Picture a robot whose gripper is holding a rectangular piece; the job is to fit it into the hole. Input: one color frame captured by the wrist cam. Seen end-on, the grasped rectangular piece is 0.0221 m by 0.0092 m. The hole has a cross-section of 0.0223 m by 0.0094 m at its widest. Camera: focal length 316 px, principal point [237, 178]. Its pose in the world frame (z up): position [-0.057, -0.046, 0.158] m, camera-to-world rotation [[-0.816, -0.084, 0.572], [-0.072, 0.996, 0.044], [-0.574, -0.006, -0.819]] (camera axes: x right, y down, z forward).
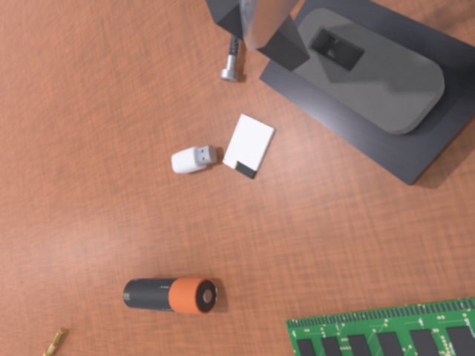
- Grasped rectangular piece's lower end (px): [289, 42]
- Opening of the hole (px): [335, 48]
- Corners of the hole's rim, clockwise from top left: [322, 26], [365, 49], [349, 71], [308, 47]
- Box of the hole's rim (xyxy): [308, 26, 365, 71]
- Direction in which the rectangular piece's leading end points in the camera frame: [0.57, 0.01, 0.82]
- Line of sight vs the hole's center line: 28°
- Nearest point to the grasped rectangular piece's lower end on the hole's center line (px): [319, 30]
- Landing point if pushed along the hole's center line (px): [308, 57]
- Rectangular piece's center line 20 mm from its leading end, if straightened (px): [263, 20]
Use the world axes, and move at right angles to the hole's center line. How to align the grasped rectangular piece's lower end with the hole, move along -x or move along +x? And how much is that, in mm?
11.6 mm -x
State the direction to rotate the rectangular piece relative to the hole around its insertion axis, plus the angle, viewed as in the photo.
counterclockwise, 28°
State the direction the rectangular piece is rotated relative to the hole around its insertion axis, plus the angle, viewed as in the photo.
clockwise, 28°
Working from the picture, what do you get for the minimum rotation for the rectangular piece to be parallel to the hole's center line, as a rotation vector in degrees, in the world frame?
[0, 0, 0]
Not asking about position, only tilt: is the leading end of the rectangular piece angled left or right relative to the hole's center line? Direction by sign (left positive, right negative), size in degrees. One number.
0
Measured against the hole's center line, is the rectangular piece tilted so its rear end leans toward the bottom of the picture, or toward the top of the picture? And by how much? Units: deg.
0°
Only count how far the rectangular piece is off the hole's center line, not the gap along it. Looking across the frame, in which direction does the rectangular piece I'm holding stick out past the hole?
To the left.
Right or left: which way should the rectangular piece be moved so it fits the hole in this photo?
right
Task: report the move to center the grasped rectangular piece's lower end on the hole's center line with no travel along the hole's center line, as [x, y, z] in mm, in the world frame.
[-11.6, -2.3, 0.0]
